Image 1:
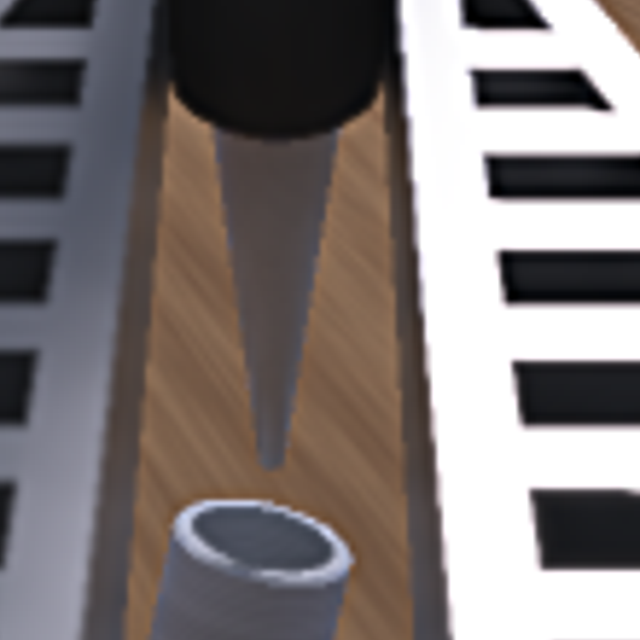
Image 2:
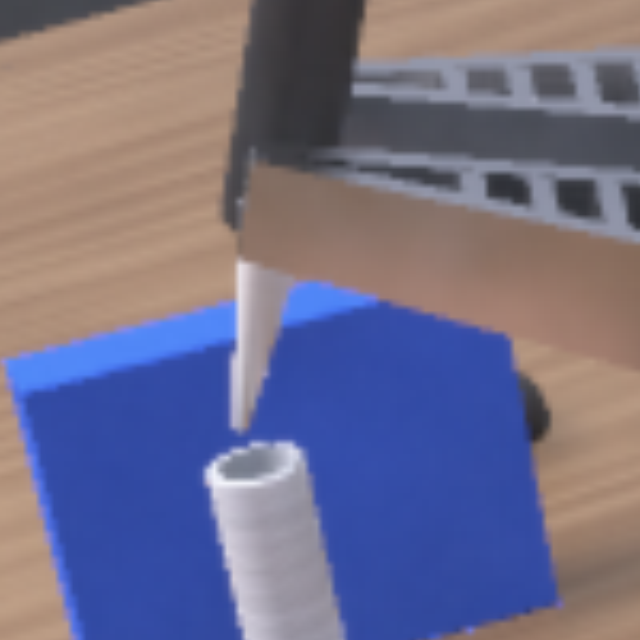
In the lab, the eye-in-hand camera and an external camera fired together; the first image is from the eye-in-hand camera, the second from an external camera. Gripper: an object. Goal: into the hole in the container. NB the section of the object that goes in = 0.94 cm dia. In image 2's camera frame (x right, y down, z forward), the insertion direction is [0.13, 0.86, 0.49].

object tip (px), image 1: (271, 461)
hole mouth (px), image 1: (263, 537)
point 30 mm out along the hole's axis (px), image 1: (349, 151)
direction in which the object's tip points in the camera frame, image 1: [-0.02, 0.88, 0.47]
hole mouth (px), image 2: (255, 463)
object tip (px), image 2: (240, 428)
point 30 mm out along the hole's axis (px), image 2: (210, 258)
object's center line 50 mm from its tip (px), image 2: (292, 106)
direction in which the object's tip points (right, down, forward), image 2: [-0.22, 0.78, 0.59]
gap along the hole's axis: 5.6 mm
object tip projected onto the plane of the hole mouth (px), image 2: (249, 466)
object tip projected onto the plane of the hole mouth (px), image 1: (256, 531)
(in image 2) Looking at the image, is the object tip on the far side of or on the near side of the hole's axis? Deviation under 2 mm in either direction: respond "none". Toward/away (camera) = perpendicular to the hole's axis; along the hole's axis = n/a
none
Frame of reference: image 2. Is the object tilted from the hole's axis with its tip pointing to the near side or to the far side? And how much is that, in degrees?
far side, 12°
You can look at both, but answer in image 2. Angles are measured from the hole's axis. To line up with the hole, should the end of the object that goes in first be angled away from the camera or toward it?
toward
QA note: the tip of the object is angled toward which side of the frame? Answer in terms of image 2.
Left
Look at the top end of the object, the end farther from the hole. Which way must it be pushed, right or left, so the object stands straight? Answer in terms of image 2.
Left
